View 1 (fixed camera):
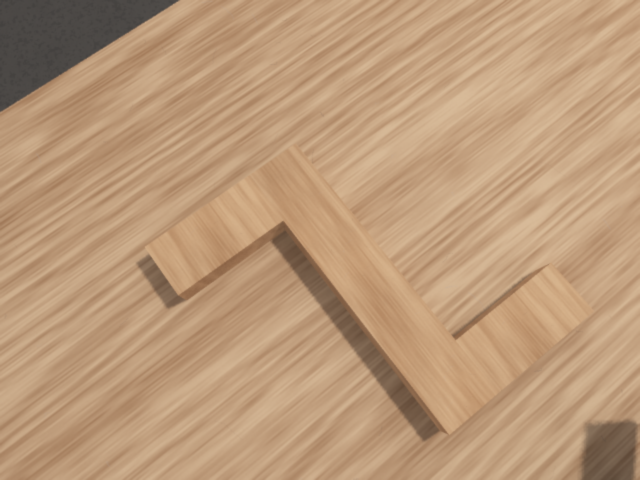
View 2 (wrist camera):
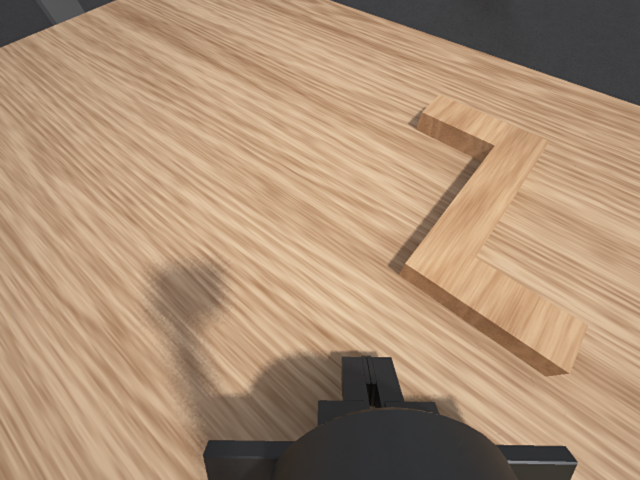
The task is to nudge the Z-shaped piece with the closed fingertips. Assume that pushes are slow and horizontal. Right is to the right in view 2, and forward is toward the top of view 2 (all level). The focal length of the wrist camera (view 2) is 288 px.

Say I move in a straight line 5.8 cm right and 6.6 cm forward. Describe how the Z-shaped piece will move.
It slides along with almost no turn.
